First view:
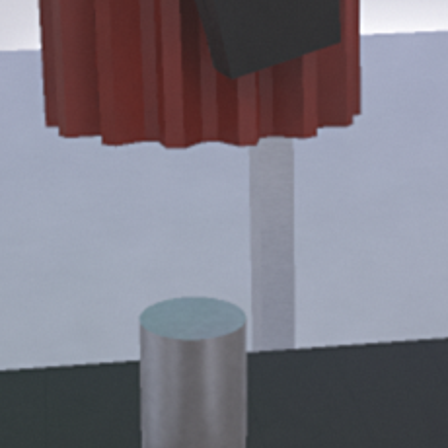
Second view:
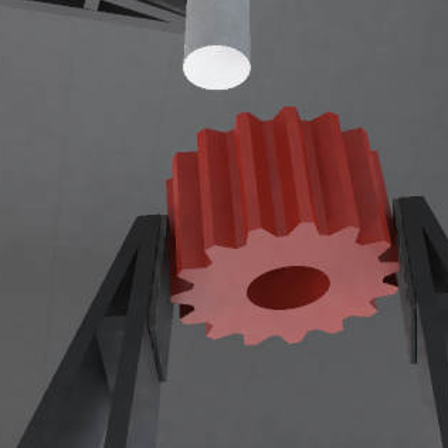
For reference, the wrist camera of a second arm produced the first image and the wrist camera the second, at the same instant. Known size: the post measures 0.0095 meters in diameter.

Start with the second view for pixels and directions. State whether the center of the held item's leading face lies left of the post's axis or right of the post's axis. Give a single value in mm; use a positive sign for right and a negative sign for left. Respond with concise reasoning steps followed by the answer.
Leading end at [273, 175], post at [216, 68]
Gap along the axis ≈ 16.2 mm
Pushed straight on, it lands at [271, 82]
Its miss has a component of 54.0 px right
Scale that way ≈ 6.94 px/mm
Offset = 54.0 / 6.94 = 7.8 mm
So: 7.8
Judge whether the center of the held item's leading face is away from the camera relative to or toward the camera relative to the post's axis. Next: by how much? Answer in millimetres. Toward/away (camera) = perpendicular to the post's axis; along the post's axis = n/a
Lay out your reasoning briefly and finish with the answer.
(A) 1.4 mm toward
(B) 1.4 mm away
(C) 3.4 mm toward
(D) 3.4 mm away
The second view: leading end at [273, 175], post at [216, 68]
The first view: leading end at [203, 116], post at [192, 317]
Let g be the gap along the axis, d the offset away from the second view's camera, and s the offset to the right in the second view
s ≈ 7.8 mm
In the second view it looks 14.2 mm out along the axis: 0.75 g + 0.66 d - 0.02 s = 14.2
In the first view it looks 1.2 mm across the axis (right is positive): 0.96 d - 0.26 s = 1.2
Solving: g = 16.2 mm, d = 3.4 mm
So: D
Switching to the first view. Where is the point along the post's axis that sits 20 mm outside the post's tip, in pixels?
[190, 99]
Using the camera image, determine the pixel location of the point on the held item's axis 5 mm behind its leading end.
[201, 62]
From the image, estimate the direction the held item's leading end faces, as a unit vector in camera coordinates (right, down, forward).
[0.02, 0.98, 0.22]
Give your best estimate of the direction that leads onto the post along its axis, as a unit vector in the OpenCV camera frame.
[0.00, 0.96, 0.29]
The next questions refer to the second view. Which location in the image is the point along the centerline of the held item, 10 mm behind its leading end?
[282, 239]
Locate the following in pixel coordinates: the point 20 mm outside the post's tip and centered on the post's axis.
[214, 185]
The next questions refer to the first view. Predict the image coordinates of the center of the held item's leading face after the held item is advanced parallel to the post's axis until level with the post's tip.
[204, 281]
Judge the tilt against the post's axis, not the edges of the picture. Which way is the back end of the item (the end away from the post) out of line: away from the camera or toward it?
Away from the camera
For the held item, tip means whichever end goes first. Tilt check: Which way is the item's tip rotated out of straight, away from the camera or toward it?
The tip is rotated 5° toward the camera.
